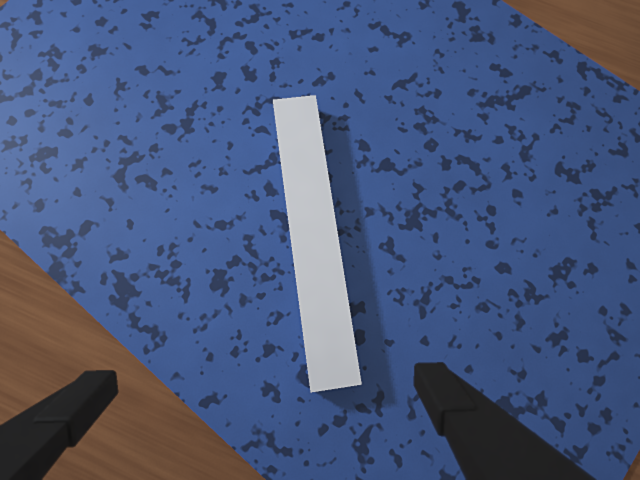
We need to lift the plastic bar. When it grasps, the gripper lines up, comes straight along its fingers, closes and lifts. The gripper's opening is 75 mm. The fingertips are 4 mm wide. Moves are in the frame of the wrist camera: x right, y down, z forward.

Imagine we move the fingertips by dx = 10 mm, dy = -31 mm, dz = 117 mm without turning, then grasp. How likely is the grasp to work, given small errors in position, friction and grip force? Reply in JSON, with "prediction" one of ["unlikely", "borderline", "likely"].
{"prediction": "borderline"}

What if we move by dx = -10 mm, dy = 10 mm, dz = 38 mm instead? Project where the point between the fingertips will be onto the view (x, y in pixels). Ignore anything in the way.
(253, 369)

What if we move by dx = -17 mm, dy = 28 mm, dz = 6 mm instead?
(209, 472)
